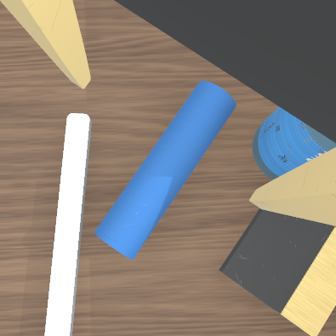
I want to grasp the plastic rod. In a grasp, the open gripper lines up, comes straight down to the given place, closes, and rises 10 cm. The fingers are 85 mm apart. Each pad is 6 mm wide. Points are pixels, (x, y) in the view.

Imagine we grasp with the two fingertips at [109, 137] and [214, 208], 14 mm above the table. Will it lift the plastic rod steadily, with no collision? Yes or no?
Yes
